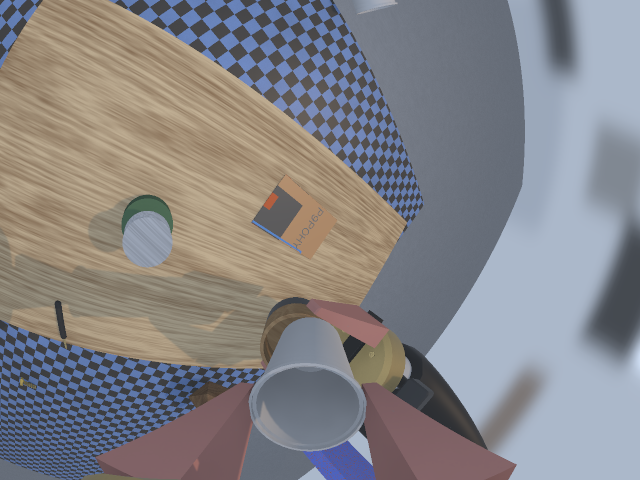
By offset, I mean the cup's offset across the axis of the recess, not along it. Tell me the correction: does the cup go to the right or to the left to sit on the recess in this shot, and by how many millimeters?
To the left, 7.6 millimeters
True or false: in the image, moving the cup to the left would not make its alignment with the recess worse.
True
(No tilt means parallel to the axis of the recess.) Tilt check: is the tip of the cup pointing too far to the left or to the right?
right
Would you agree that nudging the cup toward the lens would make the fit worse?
Yes
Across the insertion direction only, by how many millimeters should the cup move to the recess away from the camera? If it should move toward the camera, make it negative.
+2.4 mm
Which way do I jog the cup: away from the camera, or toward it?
away
